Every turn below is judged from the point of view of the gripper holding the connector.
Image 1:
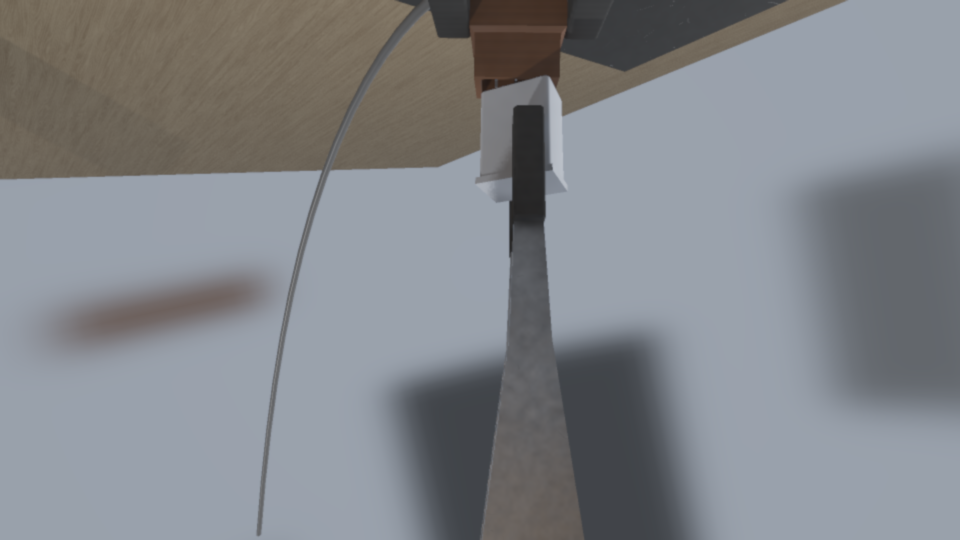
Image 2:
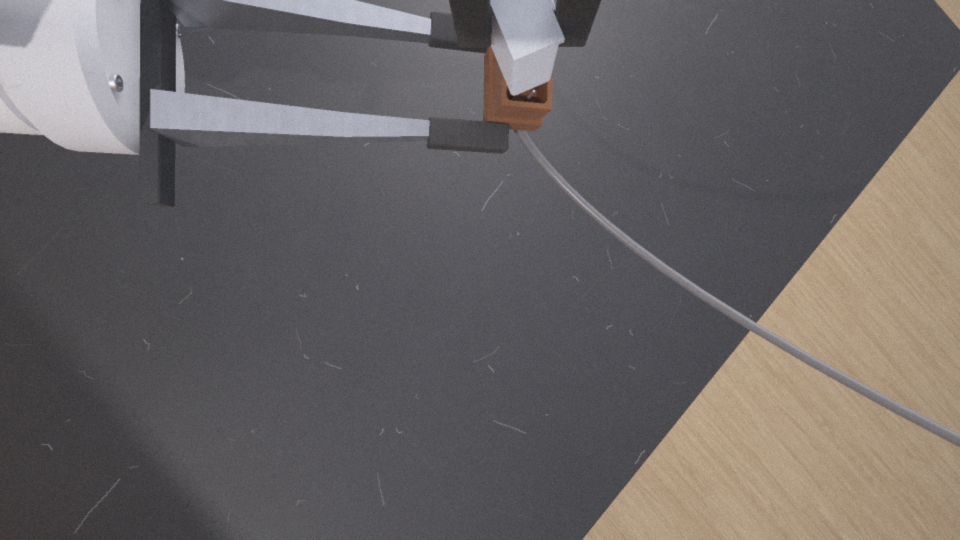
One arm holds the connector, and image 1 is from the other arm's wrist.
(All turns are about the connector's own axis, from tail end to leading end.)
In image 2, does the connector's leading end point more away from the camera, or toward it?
Away

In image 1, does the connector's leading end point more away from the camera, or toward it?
Away

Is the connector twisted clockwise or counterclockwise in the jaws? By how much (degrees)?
Counterclockwise, 23.2 degrees

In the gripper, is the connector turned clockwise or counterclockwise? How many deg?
Counterclockwise, 23.2 degrees
